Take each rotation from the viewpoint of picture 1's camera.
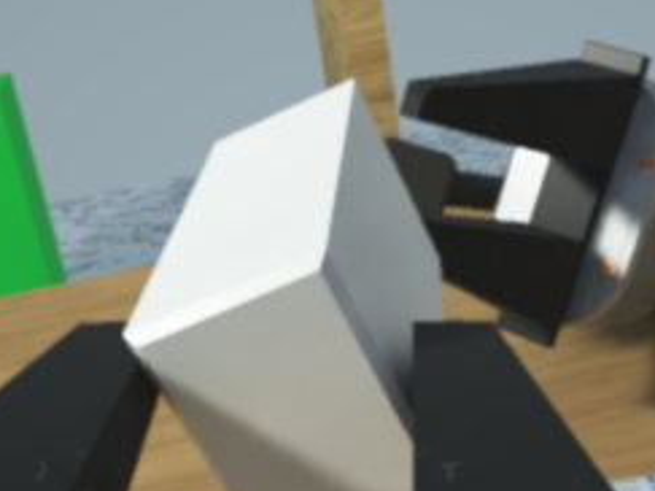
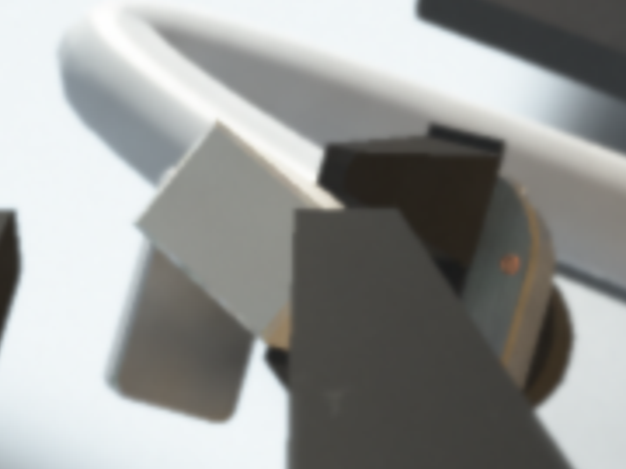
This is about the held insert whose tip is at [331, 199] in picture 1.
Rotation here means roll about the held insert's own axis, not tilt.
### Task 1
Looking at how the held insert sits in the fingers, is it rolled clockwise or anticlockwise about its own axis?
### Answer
anticlockwise
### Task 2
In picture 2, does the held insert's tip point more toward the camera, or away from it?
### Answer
toward
